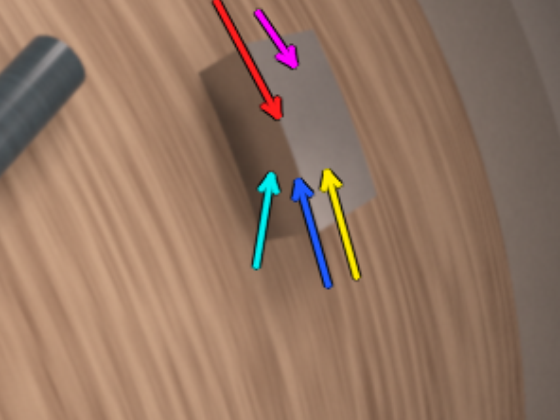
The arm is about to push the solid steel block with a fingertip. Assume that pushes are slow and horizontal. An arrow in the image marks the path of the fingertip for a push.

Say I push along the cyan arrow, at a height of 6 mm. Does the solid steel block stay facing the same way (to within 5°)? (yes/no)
no
